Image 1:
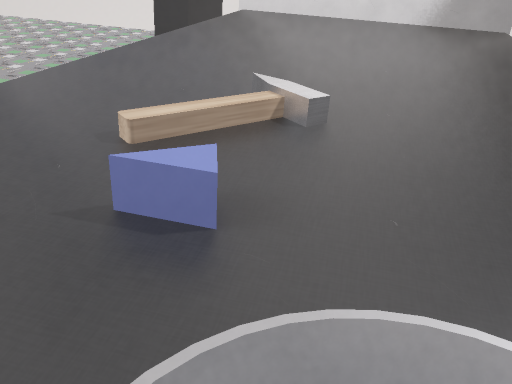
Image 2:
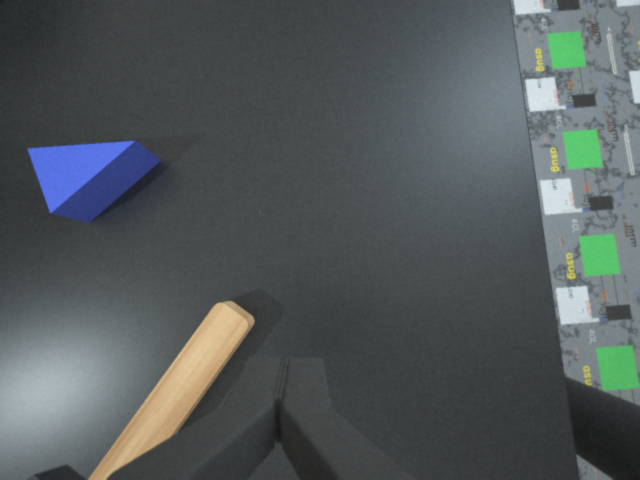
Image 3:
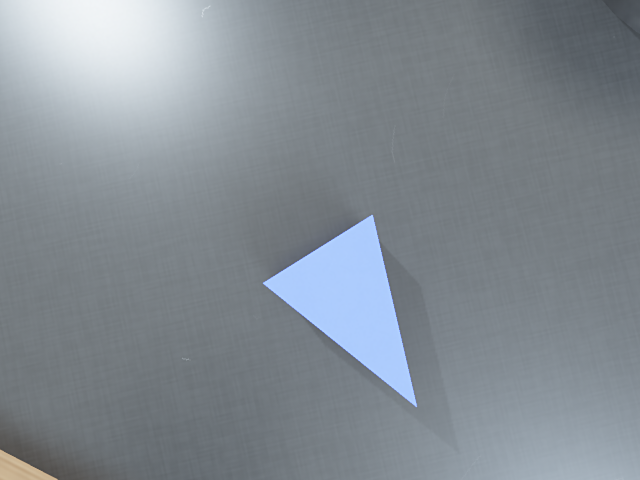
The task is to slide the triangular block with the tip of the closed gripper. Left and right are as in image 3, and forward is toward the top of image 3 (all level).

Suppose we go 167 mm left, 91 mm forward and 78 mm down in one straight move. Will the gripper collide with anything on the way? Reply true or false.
false
